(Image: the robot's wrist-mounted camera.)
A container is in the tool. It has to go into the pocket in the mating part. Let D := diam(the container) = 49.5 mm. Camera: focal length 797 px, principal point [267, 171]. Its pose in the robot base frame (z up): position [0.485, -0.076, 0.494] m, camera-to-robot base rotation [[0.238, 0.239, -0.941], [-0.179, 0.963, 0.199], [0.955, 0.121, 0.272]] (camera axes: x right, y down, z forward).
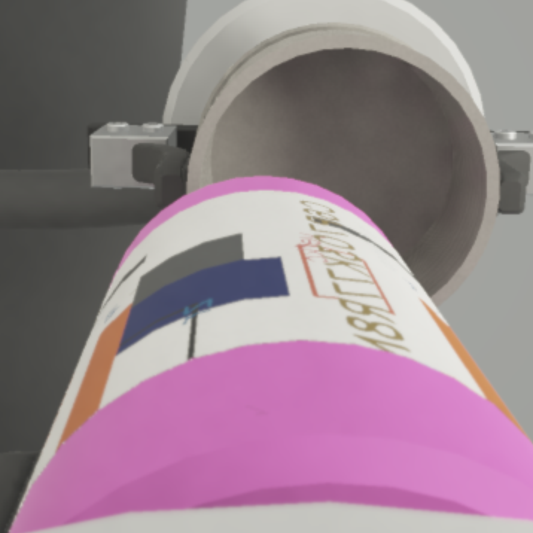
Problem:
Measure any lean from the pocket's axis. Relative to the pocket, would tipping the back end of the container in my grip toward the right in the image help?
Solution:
No

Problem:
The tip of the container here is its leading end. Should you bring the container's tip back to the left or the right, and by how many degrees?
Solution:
The right, 3°

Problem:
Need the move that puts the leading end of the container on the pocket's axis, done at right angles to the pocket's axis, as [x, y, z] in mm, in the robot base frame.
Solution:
[2.8, -19.7, 11.2]

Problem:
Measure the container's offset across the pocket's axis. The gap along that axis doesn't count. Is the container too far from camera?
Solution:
Yes

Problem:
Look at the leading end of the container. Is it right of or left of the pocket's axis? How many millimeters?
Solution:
17.2 mm left

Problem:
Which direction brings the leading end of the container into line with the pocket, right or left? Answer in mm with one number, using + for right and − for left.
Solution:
+17.2

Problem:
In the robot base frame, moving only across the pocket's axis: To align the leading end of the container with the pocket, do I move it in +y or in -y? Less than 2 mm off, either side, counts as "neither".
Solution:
-y

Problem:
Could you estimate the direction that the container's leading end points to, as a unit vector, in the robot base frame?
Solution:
[-0.98, 0.01, 0.19]

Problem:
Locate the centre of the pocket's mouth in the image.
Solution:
[343, 193]

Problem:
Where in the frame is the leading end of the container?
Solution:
[260, 321]

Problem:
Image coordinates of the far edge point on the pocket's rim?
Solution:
[359, 326]

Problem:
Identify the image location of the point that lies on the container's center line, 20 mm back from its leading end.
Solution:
[266, 376]

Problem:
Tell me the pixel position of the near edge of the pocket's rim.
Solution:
[325, 49]

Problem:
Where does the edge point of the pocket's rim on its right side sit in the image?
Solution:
[486, 173]

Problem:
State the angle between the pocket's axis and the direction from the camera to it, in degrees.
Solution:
14

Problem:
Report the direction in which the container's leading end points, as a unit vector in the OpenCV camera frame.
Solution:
[-0.05, -0.20, 0.98]

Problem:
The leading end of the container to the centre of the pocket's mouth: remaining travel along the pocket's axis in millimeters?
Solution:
Unclear when looking along the axis: roughly 15 to 30 mm. A look from the side would help.

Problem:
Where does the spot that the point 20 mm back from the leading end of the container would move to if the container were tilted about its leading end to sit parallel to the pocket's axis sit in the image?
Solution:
[258, 376]

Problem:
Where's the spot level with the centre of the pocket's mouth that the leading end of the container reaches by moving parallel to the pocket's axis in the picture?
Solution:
[261, 283]

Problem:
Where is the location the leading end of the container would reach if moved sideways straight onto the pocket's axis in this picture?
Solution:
[353, 219]
